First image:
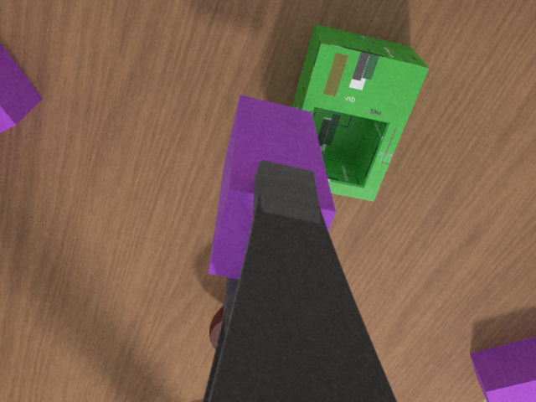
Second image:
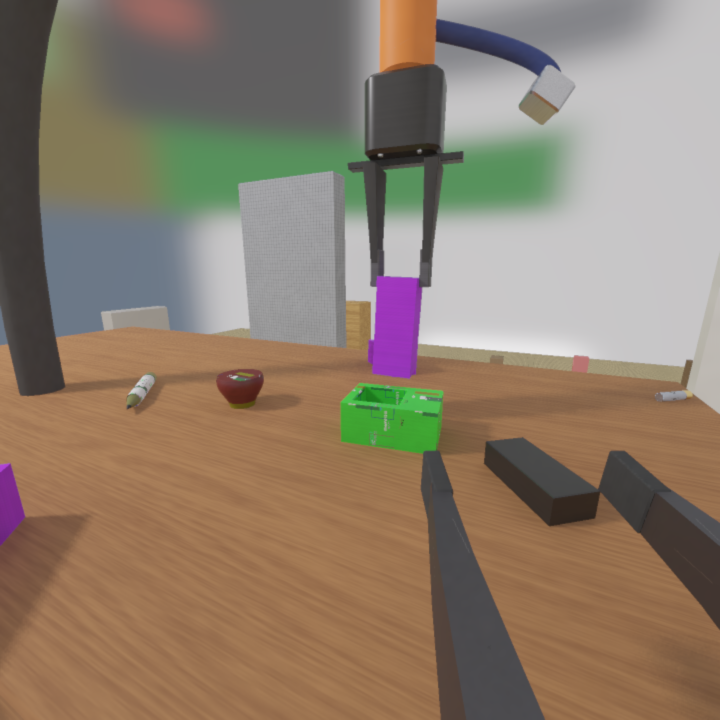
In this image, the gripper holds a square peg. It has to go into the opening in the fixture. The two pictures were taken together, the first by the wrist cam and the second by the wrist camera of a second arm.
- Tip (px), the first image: (266, 136)
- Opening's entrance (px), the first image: (340, 149)
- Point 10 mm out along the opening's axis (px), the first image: (342, 157)
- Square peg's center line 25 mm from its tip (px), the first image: (267, 157)
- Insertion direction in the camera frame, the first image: [0.00, -0.54, 0.84]
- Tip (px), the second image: (394, 371)
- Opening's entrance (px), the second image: (381, 394)
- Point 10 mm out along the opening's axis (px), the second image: (381, 384)
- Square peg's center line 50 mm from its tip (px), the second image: (398, 323)
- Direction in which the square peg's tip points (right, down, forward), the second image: [-0.04, 0.97, 0.26]
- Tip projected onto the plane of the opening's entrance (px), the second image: (394, 381)
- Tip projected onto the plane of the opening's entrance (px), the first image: (266, 127)
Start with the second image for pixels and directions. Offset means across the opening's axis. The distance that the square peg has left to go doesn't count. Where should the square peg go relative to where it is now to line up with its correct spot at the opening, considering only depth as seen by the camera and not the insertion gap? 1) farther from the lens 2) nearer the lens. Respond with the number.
2
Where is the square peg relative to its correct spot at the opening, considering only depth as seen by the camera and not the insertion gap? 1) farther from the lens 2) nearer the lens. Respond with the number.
1
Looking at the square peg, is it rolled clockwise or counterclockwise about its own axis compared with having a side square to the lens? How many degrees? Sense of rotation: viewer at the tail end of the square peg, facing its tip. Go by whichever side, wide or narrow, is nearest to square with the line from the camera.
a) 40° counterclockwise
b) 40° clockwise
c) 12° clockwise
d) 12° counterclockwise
c
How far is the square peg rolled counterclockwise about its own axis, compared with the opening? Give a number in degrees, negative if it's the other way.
-1
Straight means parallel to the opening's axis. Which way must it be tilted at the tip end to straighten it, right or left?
right
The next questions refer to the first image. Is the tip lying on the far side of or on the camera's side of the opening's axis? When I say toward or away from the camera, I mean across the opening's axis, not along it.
Camera's side
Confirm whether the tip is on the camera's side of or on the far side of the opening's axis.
Camera's side
